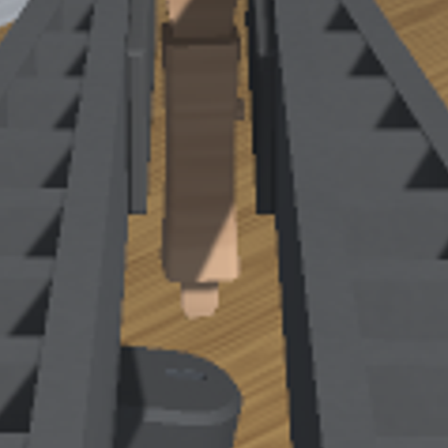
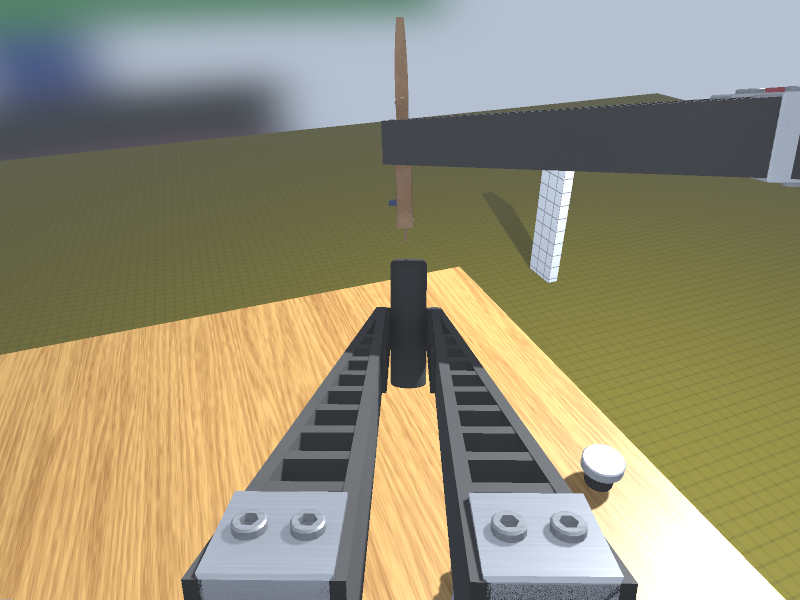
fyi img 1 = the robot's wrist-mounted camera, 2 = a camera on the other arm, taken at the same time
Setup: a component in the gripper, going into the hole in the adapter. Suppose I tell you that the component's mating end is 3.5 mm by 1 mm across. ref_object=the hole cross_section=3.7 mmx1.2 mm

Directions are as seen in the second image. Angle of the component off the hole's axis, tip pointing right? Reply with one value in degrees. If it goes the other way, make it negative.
1
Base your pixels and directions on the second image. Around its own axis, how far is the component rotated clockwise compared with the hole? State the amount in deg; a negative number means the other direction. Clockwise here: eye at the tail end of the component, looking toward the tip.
0
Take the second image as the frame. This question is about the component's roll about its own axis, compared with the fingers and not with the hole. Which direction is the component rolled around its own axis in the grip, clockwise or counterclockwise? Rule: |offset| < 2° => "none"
counterclockwise
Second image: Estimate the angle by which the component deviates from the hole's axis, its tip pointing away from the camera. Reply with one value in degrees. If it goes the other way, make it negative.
11
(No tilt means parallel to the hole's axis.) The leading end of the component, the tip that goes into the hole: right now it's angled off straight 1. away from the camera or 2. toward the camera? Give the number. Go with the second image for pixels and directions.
1
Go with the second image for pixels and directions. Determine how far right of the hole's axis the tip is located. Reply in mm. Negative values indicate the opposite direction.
0
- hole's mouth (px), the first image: (185, 374)
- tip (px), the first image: (199, 315)
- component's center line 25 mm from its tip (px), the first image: (200, 65)
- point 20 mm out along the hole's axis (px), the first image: (226, 184)
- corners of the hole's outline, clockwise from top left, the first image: (165, 369), (204, 373), (205, 380), (167, 376)
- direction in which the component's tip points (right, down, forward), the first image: [0.01, 0.96, 0.28]
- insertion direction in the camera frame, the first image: [-0.18, 0.94, 0.29]
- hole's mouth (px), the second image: (405, 259)
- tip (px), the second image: (405, 240)
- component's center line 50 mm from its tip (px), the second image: (401, 85)
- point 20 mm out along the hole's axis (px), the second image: (405, 201)
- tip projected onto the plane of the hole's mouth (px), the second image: (405, 259)
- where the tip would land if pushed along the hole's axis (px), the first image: (186, 375)
